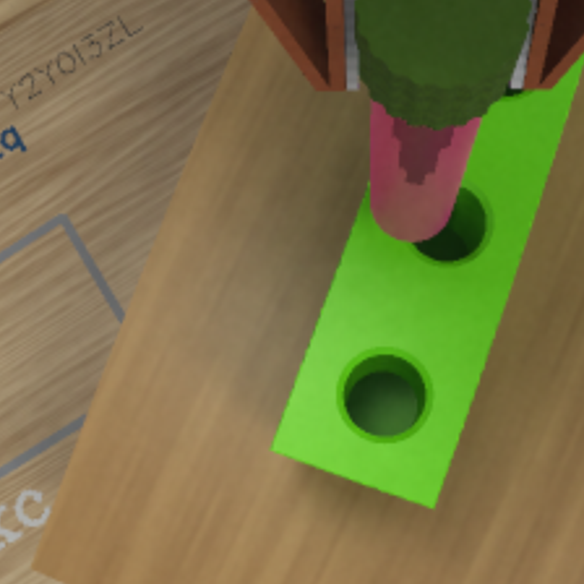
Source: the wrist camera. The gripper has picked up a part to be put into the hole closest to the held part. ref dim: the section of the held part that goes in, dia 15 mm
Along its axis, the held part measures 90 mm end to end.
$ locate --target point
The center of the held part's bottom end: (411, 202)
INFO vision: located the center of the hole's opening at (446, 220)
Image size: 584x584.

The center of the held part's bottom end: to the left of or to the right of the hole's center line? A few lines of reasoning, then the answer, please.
Tip at (411, 202), hole at (446, 220)
Gap along the axis ≈ 12.1 mm
Pushed straight in, it lands at (408, 217)
Its miss has a component of 38.1 px to the left
Scale that way ≈ 5.21 px/mm
Offset = 38.1 / 5.21 = 7.3 mm
=> left
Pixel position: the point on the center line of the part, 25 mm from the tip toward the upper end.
(417, 166)
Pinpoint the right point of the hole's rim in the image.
(487, 220)
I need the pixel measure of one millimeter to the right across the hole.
5.2
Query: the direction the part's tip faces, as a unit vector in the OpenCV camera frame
[0.00, 0.24, 0.97]
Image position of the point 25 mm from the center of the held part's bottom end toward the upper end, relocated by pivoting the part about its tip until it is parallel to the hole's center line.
(417, 166)
